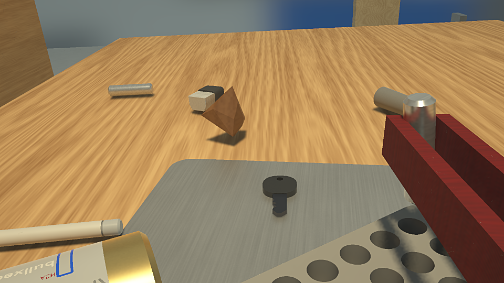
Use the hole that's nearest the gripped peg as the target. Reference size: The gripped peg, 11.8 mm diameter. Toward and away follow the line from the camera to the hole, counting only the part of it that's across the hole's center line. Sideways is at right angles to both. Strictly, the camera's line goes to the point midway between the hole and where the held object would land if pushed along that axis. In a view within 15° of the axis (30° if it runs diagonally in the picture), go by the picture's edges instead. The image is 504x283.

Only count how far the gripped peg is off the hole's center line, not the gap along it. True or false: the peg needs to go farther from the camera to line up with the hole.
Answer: True
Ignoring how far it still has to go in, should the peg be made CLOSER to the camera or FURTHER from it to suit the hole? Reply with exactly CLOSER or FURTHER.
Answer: FURTHER
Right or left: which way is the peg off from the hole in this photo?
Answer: It's off to the right.
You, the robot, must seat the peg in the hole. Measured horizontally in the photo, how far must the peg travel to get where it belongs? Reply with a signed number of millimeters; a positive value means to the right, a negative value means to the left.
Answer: -1.3 mm
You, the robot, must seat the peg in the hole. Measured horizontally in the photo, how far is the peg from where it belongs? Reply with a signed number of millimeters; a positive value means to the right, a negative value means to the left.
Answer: +1.3 mm
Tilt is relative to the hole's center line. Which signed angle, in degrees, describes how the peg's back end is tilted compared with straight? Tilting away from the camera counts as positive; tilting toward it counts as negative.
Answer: -3°
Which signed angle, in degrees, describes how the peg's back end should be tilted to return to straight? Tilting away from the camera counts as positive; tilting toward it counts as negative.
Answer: +3°
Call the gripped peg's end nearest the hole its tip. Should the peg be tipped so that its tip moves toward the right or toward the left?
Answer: Its tip should move toward the left.
